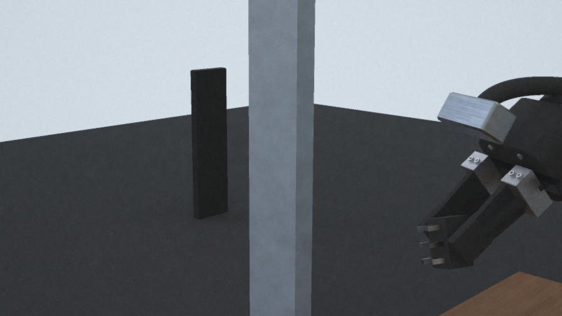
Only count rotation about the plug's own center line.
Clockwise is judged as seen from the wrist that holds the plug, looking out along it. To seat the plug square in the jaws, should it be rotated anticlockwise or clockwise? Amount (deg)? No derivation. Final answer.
anticlockwise, 18 degrees
